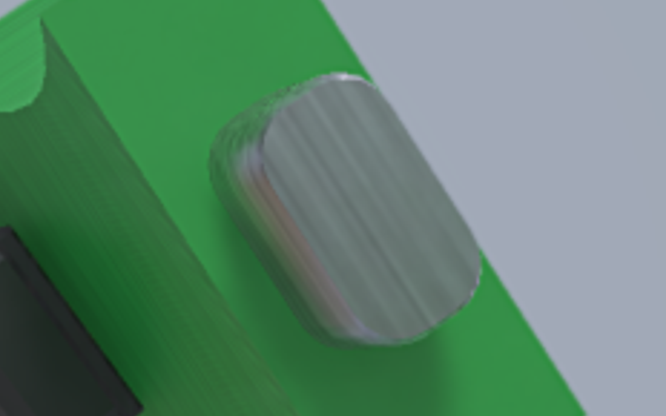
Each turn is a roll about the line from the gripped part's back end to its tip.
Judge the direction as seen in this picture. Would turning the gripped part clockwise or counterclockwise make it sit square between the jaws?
counterclockwise
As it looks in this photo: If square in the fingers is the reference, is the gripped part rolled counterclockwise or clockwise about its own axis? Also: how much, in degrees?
4° clockwise
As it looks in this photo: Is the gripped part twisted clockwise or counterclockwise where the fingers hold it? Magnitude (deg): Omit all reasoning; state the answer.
4° clockwise
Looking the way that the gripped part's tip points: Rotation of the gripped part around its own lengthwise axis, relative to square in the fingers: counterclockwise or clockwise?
counterclockwise
